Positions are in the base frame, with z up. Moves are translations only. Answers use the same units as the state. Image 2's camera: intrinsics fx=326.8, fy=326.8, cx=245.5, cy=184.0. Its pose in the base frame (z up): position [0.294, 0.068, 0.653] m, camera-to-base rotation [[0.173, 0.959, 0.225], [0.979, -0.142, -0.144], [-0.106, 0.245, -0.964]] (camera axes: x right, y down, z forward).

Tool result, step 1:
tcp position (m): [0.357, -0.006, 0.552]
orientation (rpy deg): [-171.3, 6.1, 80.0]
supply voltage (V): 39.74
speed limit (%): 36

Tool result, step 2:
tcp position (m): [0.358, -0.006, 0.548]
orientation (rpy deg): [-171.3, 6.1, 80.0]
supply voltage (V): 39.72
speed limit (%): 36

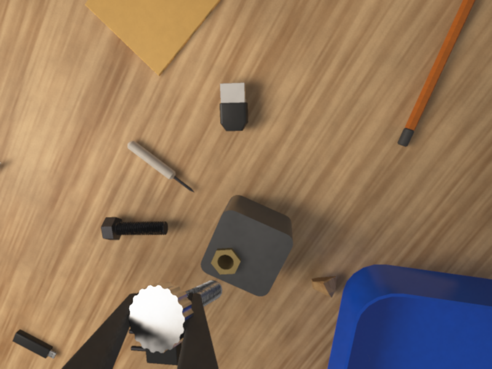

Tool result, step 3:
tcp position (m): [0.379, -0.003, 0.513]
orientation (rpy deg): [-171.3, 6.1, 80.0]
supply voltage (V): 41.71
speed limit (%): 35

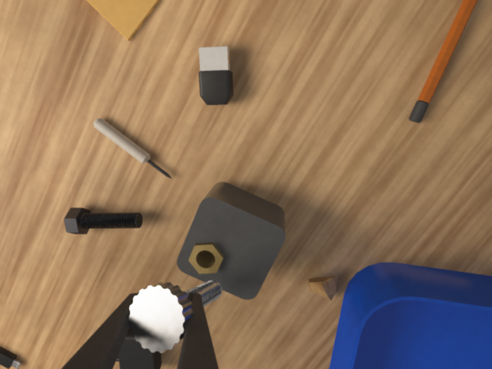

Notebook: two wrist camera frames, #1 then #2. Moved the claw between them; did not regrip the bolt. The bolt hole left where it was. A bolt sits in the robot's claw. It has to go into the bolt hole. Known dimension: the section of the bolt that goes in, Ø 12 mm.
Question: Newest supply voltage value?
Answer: 41.71 V

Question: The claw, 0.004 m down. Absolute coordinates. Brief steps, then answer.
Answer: Now at [0.379, -0.003, 0.513]
Move by [0.000, 0.000, -0.004]
x: 0.379 + 0.000 = 0.379
y: -0.003 + 0.000 = -0.003
z: 0.513 - 0.004 = 0.509
Answer: [0.379, -0.003, 0.509]

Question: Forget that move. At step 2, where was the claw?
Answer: [0.358, -0.006, 0.548]
